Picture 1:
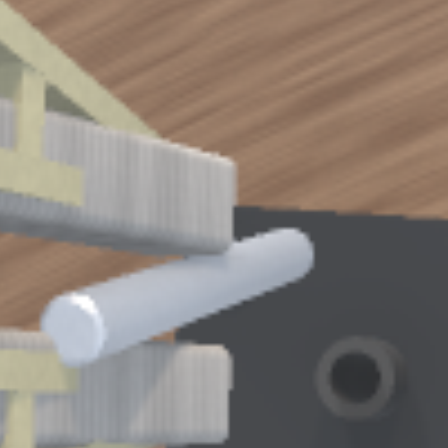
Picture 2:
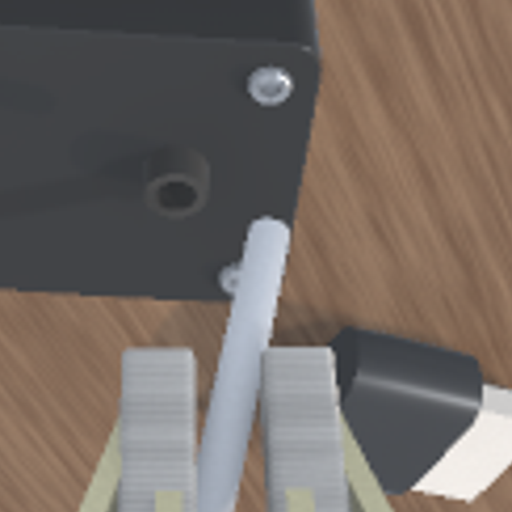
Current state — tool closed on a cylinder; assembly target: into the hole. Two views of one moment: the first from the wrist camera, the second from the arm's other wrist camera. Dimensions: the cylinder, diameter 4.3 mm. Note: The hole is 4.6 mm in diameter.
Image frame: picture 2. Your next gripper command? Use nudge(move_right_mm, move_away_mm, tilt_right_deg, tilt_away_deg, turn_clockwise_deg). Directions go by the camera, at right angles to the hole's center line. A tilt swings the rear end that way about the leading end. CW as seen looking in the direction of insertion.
nudge(-10.0, 2.8, 11, -1, 0)
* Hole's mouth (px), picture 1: (354, 377)
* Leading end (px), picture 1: (289, 254)
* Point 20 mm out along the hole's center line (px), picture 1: (273, 371)
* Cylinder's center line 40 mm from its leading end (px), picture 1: (81, 327)
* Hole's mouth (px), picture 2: (175, 196)
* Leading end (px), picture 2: (270, 229)
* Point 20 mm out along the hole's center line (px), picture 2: (176, 336)
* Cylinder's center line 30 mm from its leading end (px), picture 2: (220, 463)
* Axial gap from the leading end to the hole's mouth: 8 mm
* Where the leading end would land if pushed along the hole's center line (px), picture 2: (266, 175)
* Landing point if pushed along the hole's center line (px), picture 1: (321, 262)
